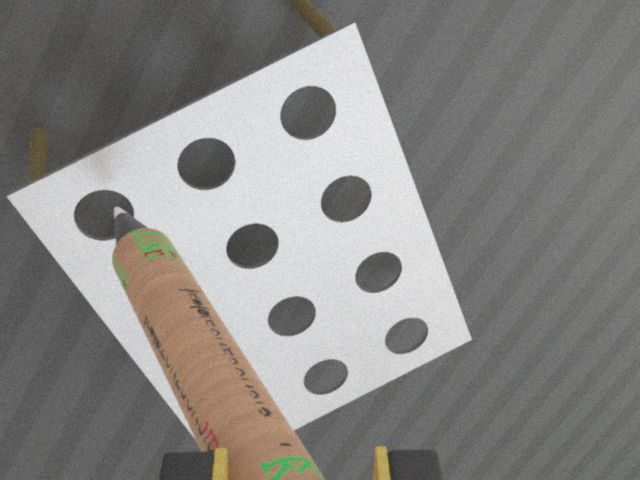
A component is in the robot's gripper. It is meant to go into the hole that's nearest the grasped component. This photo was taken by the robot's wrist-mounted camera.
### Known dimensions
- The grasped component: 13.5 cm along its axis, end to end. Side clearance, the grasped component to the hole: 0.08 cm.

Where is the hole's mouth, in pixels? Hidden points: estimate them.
(104, 215)

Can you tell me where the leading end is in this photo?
(116, 209)

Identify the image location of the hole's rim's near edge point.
(100, 189)

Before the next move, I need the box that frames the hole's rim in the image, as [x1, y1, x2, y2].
[73, 189, 134, 240]

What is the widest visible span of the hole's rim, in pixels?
61 px

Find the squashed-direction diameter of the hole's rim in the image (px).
51 px

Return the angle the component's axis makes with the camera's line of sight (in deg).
27°

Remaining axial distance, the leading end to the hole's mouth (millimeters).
8 mm

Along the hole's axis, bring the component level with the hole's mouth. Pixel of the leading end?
(114, 194)

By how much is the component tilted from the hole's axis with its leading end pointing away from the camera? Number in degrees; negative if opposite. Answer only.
5

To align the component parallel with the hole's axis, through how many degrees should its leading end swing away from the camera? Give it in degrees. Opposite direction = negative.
-5

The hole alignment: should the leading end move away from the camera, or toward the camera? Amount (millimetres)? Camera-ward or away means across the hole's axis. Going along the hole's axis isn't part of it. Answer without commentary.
Away, 6 mm

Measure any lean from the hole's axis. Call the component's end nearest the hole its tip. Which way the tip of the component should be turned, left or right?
It should be turned to the right.

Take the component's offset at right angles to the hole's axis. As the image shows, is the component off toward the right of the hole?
Yes
